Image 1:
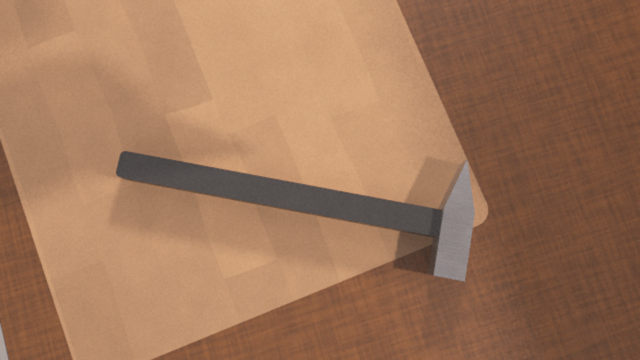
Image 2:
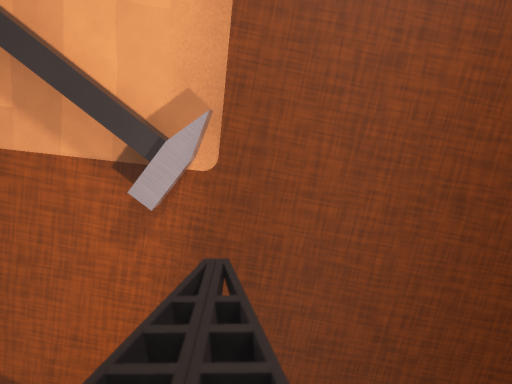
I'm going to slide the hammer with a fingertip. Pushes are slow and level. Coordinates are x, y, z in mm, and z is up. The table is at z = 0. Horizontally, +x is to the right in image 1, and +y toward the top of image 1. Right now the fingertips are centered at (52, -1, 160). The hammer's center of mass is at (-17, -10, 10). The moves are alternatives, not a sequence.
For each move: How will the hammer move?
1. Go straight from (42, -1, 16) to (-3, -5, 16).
It slides along with almost no turn.
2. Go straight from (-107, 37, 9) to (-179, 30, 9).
It slides along with almost no turn.
